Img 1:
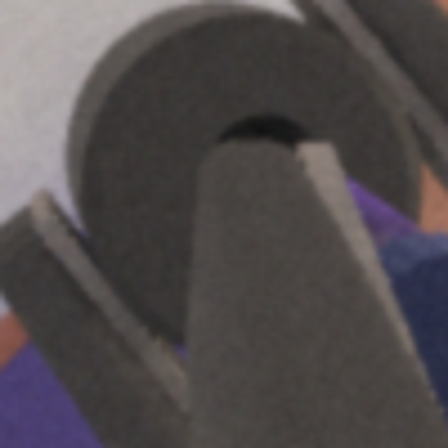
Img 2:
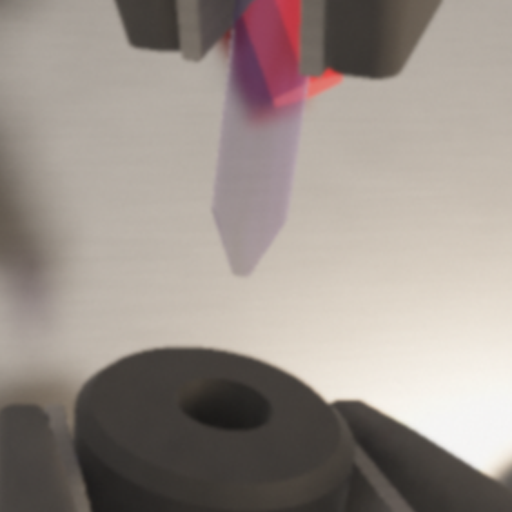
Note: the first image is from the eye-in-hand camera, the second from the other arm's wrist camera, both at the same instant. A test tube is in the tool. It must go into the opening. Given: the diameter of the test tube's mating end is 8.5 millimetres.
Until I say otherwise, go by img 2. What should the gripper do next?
It's lined up and straight, so guide it straight in.
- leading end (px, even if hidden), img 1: (305, 208)
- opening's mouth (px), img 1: (266, 175)
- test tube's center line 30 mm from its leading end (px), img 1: (399, 289)
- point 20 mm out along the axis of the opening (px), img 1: (312, 215)
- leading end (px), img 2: (240, 273)
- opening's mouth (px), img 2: (223, 403)
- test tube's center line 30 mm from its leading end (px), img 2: (275, 12)
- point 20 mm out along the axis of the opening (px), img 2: (243, 256)
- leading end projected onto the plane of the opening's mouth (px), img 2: (223, 402)
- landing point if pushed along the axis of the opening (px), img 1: (265, 174)
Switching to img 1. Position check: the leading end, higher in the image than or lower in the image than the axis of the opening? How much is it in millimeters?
higher, 0.1 mm
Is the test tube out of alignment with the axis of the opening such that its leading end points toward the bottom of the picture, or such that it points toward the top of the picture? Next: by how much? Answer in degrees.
0°
